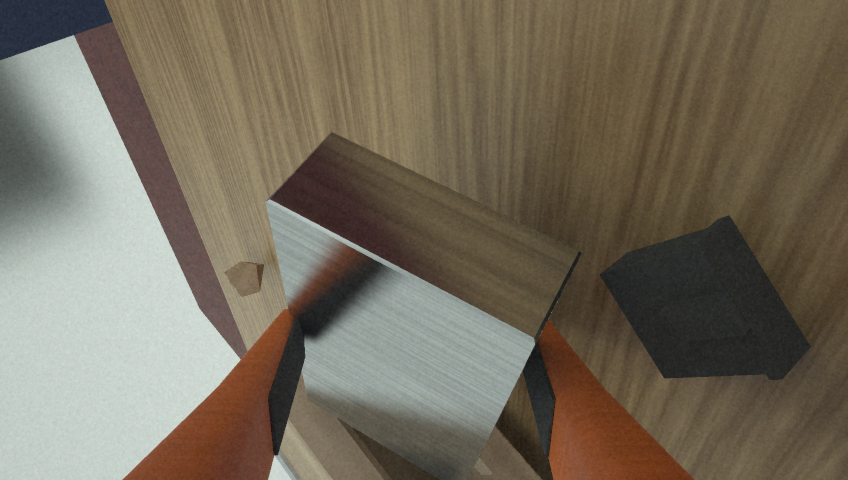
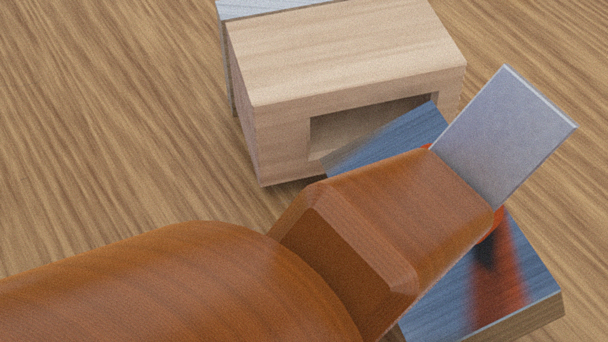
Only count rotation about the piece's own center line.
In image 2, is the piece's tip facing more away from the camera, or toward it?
Away

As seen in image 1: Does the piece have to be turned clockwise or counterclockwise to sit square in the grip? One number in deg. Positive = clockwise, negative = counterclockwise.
-30

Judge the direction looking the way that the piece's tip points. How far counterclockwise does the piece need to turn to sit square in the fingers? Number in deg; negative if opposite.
30

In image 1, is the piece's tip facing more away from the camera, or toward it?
Away
